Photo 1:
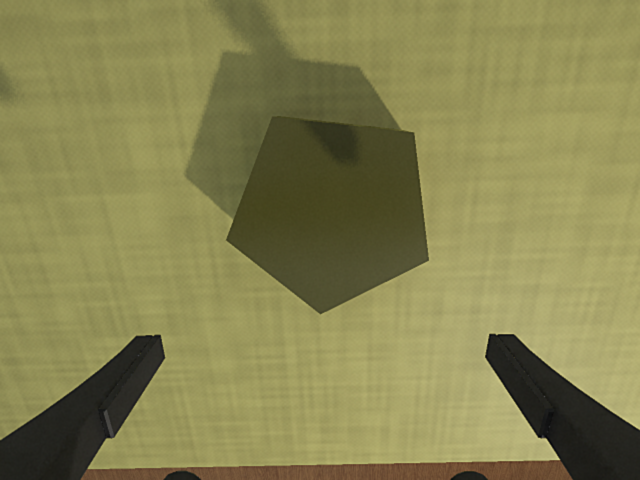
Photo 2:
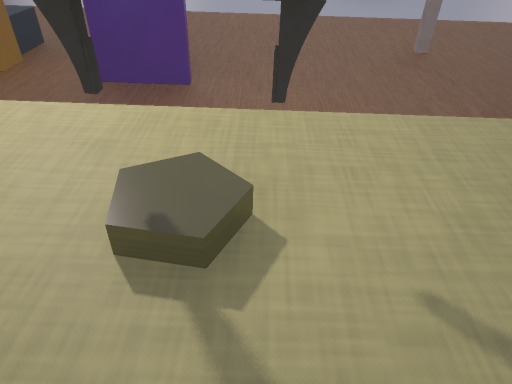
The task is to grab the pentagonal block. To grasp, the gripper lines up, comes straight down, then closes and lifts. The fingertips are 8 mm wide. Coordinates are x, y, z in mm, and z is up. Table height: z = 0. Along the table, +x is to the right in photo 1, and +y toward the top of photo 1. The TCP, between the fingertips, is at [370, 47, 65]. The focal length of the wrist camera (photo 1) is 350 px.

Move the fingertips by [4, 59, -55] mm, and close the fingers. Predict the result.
It slips out as the fingers close.

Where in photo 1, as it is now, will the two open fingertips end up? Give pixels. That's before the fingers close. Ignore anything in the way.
[211, 120] and [456, 118]

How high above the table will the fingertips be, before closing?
10 mm

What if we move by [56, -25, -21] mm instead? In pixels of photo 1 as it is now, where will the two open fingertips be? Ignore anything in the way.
[353, 369] and [606, 369]

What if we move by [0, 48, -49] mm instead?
[200, 152] and [448, 150]

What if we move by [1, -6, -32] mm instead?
[205, 307] and [448, 306]
